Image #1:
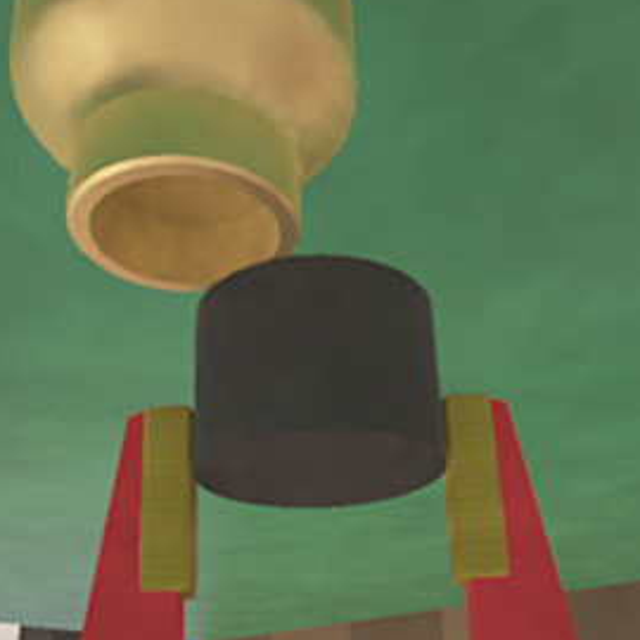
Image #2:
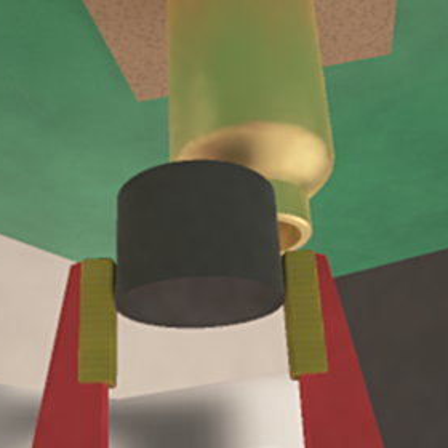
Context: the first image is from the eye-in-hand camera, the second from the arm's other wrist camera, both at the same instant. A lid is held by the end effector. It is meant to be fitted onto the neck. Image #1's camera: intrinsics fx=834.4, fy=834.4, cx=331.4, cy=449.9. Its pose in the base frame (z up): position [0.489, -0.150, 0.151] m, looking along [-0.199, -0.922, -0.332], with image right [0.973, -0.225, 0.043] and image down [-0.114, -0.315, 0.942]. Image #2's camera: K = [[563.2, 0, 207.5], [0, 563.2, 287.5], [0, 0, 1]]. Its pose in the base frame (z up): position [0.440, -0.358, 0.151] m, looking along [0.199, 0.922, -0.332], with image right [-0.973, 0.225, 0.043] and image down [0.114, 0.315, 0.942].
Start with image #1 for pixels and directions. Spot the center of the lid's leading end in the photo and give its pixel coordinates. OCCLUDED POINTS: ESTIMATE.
(314, 318)
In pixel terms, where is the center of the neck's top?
(186, 235)
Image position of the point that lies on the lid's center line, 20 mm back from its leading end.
(319, 450)
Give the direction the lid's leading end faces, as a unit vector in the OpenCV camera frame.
[-0.04, -0.94, 0.33]
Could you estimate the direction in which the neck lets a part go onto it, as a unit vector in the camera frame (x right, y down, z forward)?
[-0.04, -0.94, 0.33]
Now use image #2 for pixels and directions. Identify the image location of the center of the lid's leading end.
(196, 201)
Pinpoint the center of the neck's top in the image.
(256, 239)
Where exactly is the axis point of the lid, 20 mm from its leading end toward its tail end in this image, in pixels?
(199, 289)
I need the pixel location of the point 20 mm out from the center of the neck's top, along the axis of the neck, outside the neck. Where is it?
(263, 316)
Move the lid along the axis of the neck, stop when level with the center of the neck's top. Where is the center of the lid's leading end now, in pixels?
(196, 201)
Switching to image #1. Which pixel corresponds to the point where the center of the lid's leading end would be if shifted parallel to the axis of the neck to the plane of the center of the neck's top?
(314, 317)
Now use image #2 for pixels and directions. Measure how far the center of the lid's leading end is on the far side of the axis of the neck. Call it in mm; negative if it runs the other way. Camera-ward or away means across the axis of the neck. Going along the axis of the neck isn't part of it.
-22.2
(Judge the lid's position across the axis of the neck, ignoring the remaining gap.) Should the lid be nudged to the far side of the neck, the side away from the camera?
Yes
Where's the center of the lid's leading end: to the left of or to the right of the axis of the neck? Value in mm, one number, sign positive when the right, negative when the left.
-13.4
